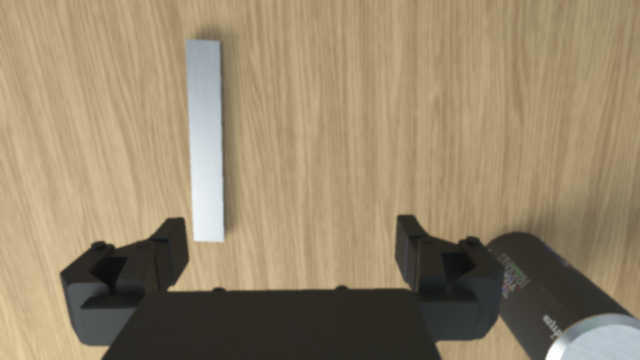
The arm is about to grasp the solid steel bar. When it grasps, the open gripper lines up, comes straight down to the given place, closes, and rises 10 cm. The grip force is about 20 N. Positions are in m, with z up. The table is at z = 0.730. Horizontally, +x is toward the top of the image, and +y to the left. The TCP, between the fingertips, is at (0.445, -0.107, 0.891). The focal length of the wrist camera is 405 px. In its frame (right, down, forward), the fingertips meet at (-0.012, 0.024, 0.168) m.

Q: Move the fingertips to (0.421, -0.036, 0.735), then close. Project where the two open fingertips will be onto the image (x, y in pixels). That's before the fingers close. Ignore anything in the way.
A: (159, 181) and (267, 180)

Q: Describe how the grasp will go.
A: It's held firmly, and lifts cleanly.

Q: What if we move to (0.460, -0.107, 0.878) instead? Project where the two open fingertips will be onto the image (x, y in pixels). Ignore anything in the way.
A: (193, 194) and (391, 192)

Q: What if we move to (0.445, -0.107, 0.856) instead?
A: (209, 208) and (381, 206)

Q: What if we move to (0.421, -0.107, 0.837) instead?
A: (220, 235) and (374, 234)

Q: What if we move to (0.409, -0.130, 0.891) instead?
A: (249, 314) and (443, 311)
